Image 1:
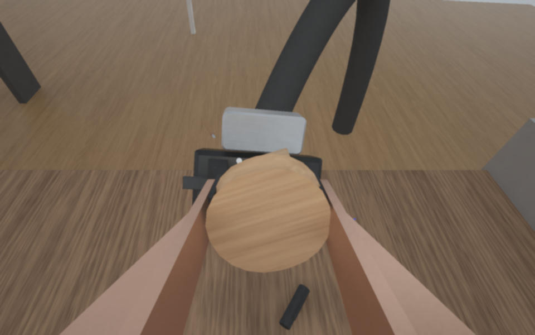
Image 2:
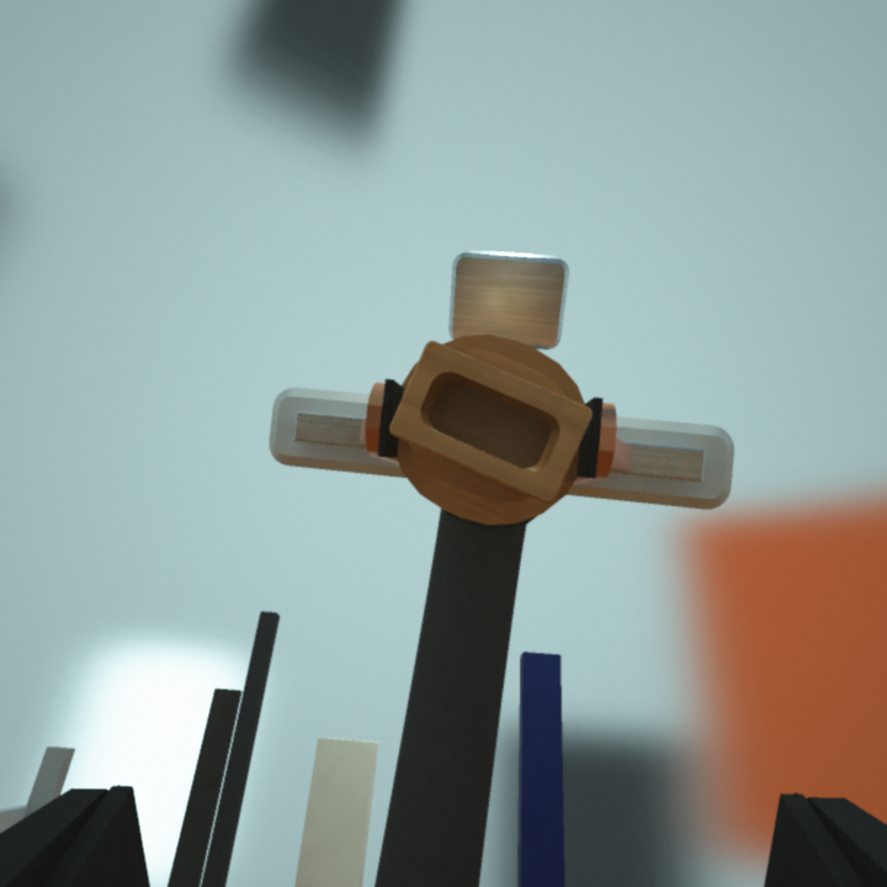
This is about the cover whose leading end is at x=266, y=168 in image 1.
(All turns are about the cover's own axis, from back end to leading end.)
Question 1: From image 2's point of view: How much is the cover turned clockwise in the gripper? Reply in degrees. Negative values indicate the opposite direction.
18
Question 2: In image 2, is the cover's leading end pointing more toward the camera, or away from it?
toward
